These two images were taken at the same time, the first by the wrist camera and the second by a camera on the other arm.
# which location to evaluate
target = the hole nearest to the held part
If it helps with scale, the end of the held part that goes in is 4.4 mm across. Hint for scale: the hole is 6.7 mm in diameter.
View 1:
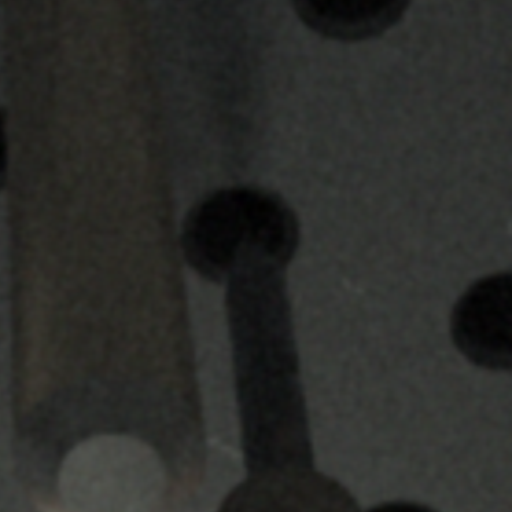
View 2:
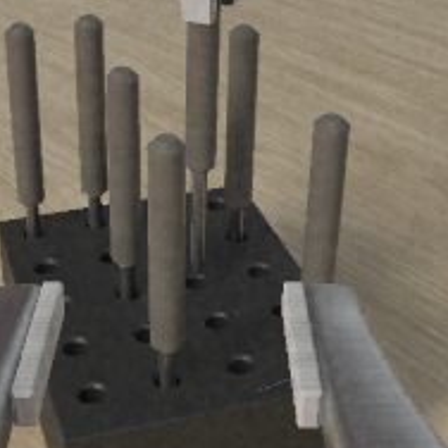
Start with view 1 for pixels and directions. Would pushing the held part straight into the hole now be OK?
Yes. It's lined up and straight, so slide it straight in.
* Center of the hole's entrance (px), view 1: (240, 235)
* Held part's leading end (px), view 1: (248, 237)
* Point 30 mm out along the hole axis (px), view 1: (279, 468)
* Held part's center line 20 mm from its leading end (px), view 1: (267, 379)
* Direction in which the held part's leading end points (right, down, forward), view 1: [0.02, -0.35, 0.94]
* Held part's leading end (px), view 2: (197, 276)
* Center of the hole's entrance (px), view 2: (194, 281)
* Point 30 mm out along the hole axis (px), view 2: (195, 195)
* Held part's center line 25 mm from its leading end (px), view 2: (199, 203)
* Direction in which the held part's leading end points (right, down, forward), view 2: [-0.02, 0.83, 0.56]
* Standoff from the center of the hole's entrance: 2 mm
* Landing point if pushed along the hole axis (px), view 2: (197, 281)
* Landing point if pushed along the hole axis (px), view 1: (246, 226)

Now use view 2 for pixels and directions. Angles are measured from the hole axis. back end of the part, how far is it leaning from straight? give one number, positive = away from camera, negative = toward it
+2°

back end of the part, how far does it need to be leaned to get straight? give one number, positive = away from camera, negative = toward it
-2°
